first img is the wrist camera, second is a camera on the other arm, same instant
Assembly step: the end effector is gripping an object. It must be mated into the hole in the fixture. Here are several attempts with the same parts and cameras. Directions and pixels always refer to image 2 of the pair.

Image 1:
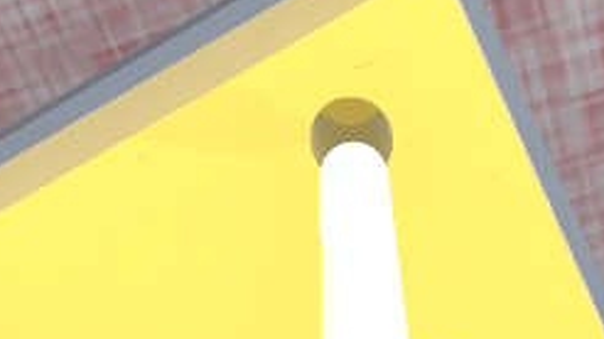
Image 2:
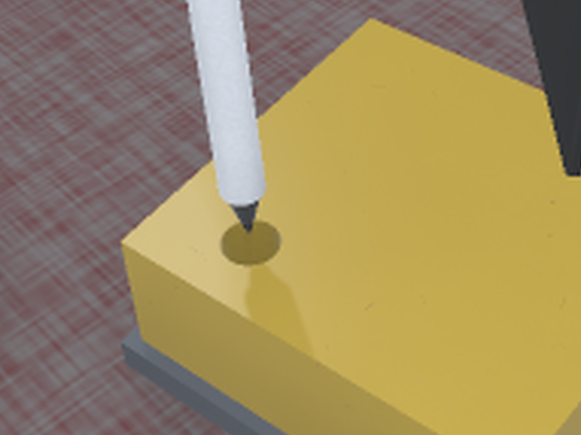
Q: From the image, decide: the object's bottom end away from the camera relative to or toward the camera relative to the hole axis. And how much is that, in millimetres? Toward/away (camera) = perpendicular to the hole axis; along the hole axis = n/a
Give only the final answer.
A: 0 mm

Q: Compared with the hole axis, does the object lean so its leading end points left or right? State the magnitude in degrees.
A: 0°
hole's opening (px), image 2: [250, 242]

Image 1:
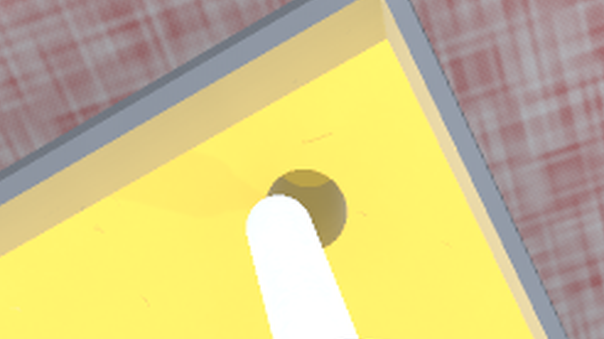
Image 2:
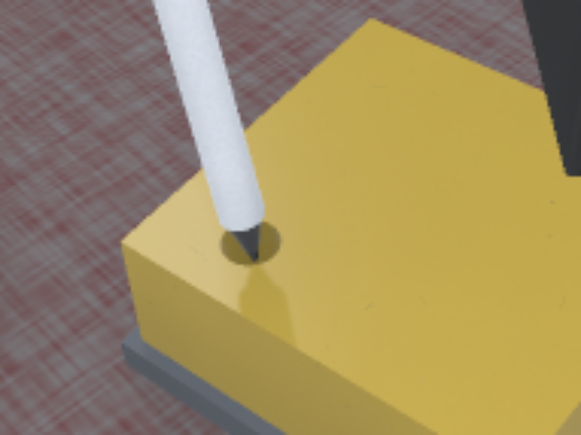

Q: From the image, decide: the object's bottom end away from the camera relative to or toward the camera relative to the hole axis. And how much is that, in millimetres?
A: toward, 4 mm

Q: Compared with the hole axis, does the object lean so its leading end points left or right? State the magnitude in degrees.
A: right, 6°
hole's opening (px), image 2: [250, 242]

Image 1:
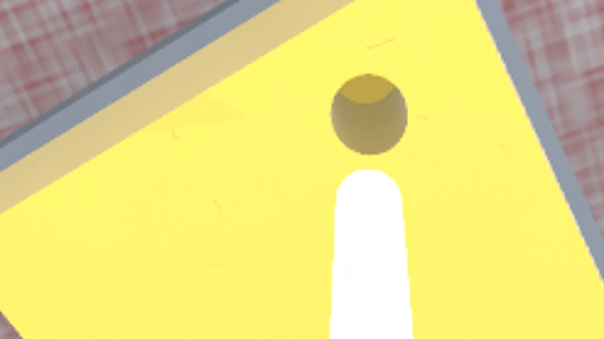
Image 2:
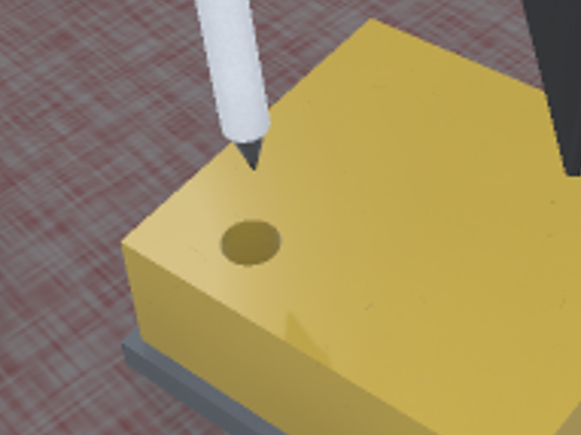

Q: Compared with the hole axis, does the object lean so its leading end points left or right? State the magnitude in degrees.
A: right, 2°
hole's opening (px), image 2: [250, 242]

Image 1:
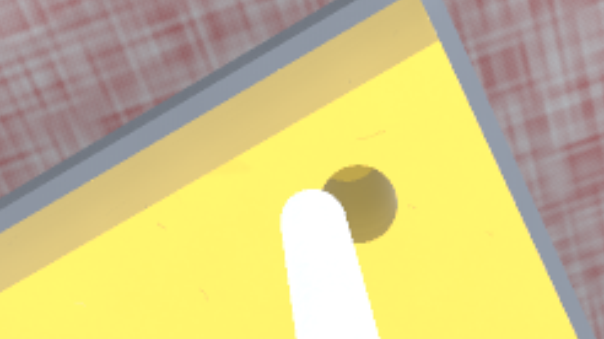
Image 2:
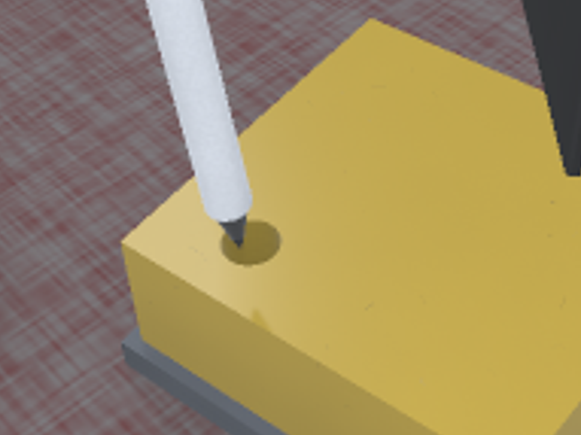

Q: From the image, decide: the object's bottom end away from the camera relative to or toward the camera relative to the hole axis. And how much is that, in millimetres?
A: toward, 7 mm

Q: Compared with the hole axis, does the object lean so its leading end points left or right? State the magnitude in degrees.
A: right, 4°
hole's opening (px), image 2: [250, 242]

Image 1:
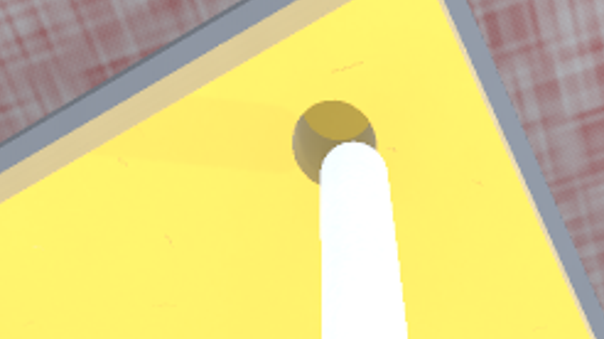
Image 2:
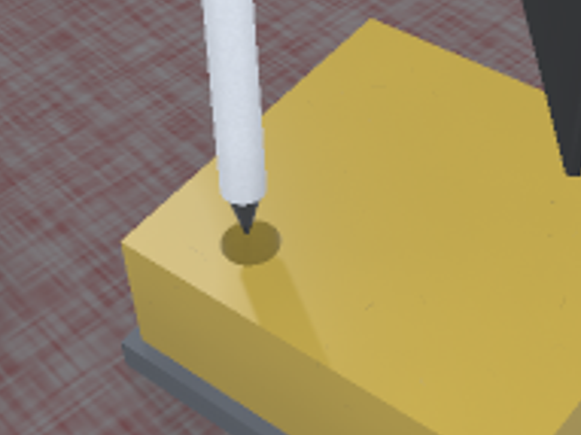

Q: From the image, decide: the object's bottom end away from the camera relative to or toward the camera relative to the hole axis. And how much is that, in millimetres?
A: away, 2 mm

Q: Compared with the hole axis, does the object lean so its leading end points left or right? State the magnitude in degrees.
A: left, 3°
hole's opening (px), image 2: [250, 242]
